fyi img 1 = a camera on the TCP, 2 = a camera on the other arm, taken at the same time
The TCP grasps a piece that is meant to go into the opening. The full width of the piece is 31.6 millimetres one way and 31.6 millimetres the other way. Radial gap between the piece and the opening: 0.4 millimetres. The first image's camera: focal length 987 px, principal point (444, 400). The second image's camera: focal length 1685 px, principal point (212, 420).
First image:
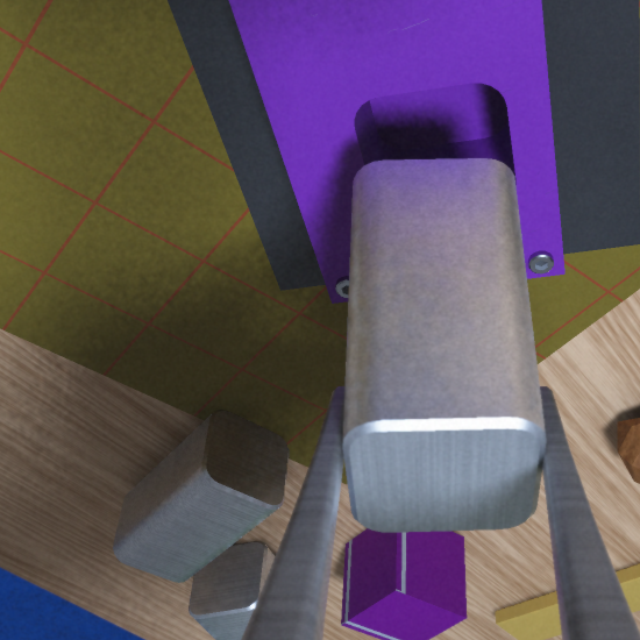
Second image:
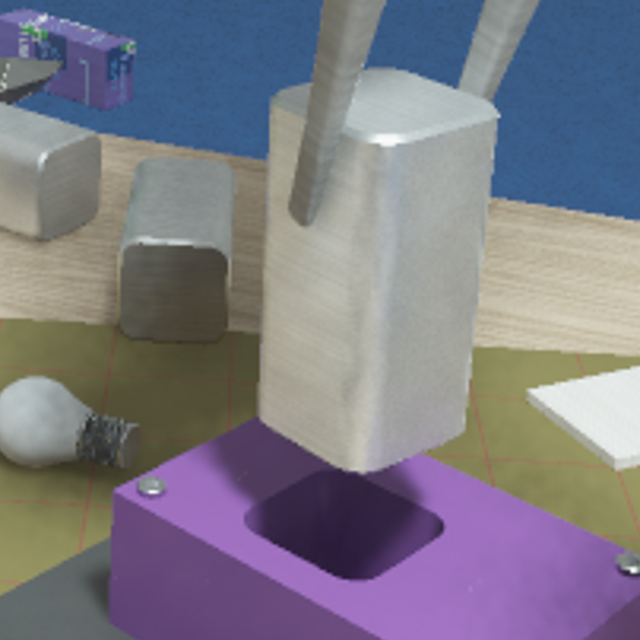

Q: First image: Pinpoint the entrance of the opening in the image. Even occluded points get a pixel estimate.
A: (437, 155)
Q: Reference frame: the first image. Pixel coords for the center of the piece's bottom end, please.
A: (434, 219)
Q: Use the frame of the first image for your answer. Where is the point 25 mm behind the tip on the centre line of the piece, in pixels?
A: (437, 309)
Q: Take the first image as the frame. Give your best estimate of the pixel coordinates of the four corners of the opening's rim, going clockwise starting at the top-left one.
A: (347, 101), (503, 78), (519, 203), (379, 222)
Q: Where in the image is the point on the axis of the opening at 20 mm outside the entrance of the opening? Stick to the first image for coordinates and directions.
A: (438, 214)
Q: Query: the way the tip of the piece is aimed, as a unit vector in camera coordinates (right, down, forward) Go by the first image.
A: [-0.03, -0.78, 0.62]
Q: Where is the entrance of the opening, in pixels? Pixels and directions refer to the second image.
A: (344, 522)
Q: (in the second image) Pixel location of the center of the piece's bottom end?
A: (360, 424)
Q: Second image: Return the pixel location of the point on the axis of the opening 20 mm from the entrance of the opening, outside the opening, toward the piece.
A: (354, 434)
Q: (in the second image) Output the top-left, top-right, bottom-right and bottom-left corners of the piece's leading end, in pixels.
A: (251, 417), (363, 375), (469, 432), (356, 480)
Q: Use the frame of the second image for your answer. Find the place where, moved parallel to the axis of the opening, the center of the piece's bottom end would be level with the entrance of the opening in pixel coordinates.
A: (349, 521)
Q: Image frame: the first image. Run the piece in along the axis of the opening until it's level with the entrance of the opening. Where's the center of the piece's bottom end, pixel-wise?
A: (433, 153)
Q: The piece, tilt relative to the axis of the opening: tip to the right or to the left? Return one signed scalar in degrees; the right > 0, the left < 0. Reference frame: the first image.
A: -0.9
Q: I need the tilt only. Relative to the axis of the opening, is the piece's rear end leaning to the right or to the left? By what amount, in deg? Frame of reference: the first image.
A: 0.9° right
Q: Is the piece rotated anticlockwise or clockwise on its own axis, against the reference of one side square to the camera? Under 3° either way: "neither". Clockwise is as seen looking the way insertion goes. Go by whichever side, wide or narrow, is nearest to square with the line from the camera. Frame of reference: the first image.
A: neither
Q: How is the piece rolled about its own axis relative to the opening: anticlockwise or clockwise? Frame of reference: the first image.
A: clockwise
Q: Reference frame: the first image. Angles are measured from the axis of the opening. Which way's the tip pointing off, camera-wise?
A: Toward the camera.
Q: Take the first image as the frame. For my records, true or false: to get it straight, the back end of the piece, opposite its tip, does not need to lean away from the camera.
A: True
